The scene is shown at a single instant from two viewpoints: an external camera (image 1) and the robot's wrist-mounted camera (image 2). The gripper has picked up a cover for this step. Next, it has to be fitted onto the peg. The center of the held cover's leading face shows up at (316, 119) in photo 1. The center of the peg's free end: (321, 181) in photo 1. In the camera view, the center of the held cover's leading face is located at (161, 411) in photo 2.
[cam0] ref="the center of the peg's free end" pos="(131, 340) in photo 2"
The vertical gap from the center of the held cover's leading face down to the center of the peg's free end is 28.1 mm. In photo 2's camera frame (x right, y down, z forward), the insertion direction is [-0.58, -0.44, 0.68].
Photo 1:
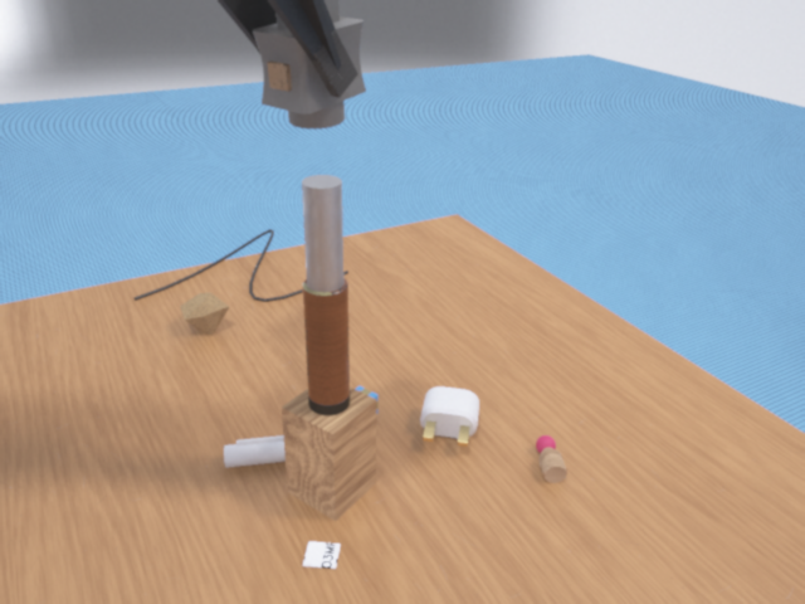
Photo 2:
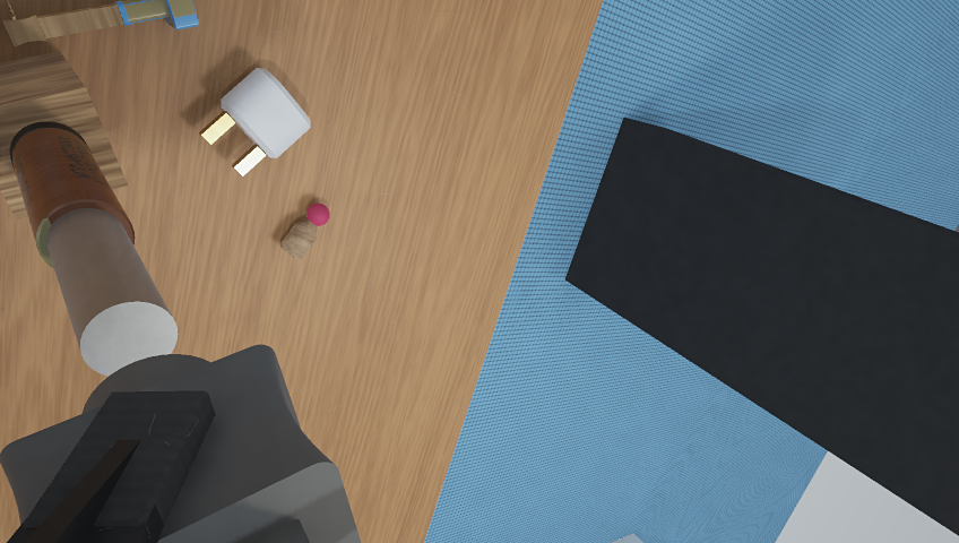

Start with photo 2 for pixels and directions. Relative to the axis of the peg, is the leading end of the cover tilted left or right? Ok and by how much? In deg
4 deg right
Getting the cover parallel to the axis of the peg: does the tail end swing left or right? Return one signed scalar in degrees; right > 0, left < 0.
4
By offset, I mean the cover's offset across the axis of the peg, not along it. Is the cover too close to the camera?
Yes.
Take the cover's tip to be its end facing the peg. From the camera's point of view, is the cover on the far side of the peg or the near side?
The near side
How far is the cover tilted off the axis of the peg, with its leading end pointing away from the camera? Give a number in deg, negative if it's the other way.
-1
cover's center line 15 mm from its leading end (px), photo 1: (314, 85)
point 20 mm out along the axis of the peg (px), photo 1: (320, 138)
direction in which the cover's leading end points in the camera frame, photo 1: [0.01, 0.84, 0.55]
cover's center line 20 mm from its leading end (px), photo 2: (183, 489)
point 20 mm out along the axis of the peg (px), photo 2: (153, 393)
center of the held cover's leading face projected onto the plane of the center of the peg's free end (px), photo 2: (128, 333)
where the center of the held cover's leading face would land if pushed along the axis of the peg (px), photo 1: (319, 180)
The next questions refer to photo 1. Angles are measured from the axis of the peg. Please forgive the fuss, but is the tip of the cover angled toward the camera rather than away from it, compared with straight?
No
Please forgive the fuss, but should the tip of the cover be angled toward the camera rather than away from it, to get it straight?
Yes
